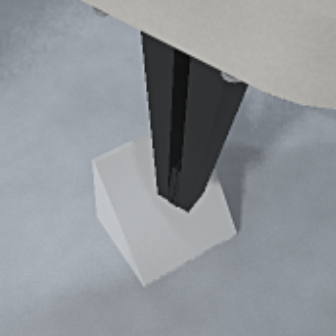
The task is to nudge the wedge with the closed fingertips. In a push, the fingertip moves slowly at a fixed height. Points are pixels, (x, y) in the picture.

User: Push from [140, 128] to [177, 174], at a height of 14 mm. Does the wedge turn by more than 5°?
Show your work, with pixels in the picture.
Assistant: In the picture, it goes mostly down.
The center of mass is at [160, 198].
The push's line passes right of the center of mass.
Pushing down, right of the center of mass, turns it clockwise.
Answer: Yes.
